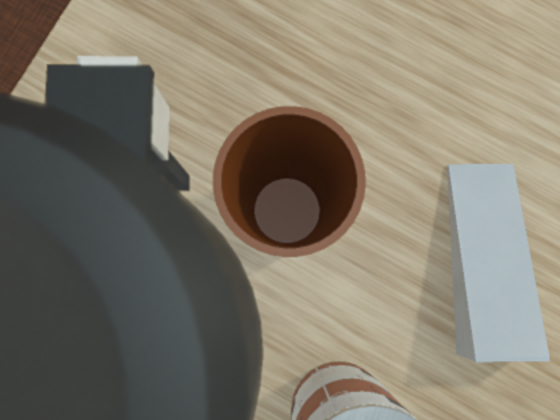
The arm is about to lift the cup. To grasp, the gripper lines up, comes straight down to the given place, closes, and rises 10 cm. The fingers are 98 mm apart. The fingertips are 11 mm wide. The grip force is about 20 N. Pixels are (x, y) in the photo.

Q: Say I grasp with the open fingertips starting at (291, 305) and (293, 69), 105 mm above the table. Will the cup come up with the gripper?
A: Yes
